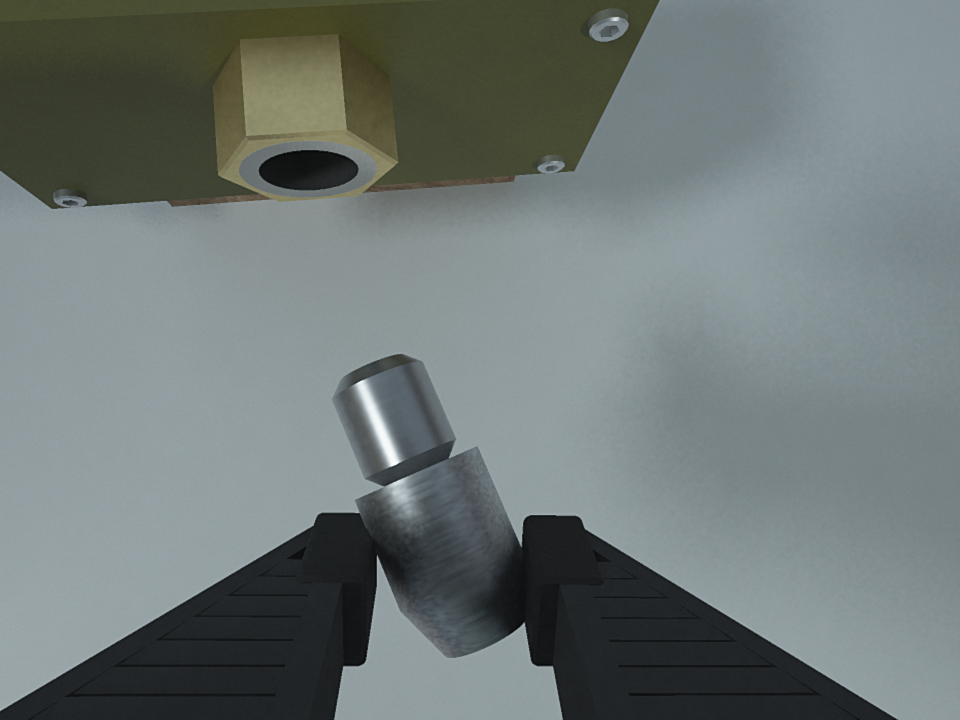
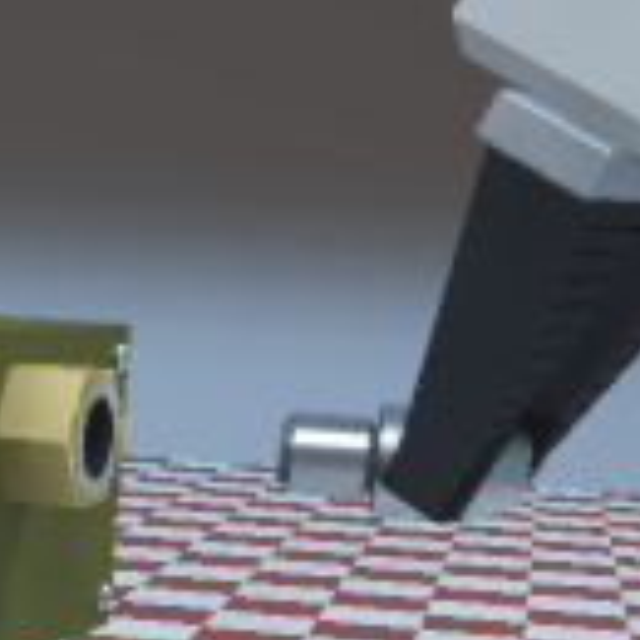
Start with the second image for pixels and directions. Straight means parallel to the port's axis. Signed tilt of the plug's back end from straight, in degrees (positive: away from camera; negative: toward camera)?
+17°
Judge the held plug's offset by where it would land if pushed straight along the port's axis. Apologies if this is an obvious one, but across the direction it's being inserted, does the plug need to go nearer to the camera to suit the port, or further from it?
nearer
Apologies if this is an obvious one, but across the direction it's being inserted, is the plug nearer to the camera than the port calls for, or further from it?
further
